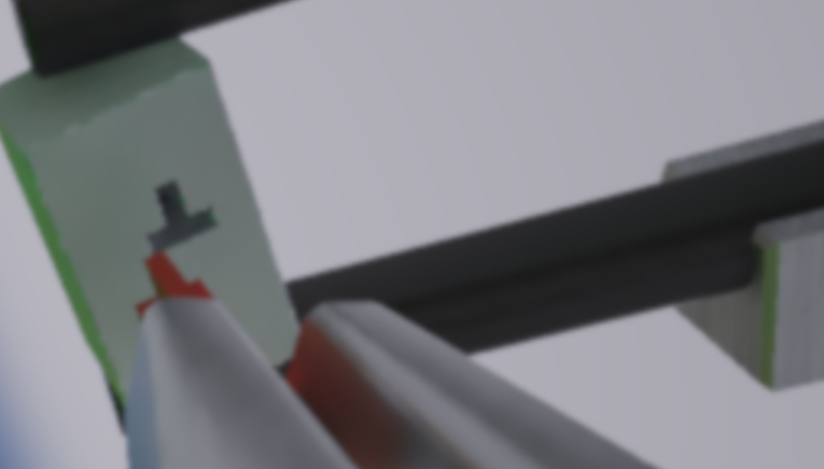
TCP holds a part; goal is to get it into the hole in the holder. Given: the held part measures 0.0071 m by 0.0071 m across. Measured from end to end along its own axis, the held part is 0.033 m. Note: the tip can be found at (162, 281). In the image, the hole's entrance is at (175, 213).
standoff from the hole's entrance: 6.9 mm
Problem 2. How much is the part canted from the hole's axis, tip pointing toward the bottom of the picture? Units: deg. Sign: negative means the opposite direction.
0
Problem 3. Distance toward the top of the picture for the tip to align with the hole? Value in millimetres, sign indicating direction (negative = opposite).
4.9
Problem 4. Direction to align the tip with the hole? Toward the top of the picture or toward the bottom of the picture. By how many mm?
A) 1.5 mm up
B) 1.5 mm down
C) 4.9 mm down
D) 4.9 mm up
D
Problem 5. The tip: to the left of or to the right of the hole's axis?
left
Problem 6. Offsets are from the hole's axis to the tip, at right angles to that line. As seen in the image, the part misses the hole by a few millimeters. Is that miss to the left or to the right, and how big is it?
To the left, 2.9 mm
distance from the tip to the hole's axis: 5.7 mm
